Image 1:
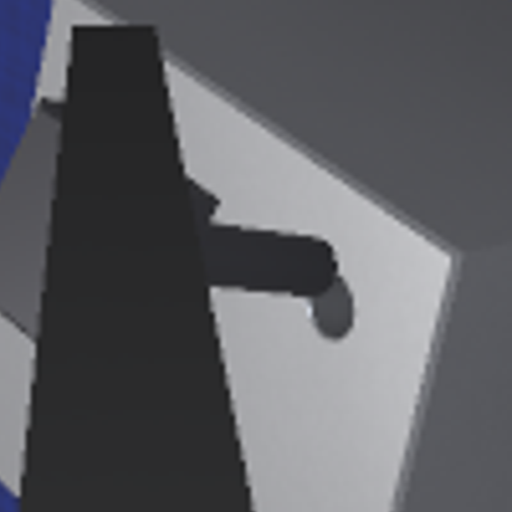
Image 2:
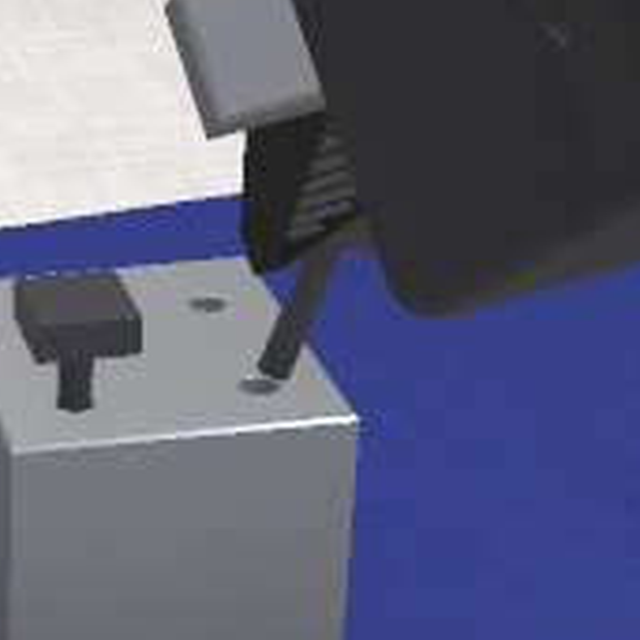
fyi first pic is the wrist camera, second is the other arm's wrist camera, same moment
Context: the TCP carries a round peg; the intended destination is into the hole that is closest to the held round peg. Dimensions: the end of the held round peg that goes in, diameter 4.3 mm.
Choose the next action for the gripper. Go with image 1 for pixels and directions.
Swing the round peg's back end 11° toward the bottom of the picture and 14° to the far side, pivoting on its tip. Move the round peg 3 mm toward the bottom of the picture. Then guide it straight in.
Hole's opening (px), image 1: (329, 304)
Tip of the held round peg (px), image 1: (312, 267)
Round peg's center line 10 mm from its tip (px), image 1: (228, 256)
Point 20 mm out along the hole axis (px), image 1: (115, 354)
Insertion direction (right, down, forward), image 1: [0.76, 0.01, 0.66]
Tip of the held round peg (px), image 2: (273, 371)
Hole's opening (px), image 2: (259, 384)
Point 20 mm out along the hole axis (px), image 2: (267, 244)
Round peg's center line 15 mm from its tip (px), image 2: (315, 273)
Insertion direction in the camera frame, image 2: [0.05, 0.89, 0.45]
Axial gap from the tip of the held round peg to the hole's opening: 1 mm
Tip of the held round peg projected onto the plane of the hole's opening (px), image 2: (272, 377)
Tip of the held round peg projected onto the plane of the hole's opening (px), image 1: (320, 265)
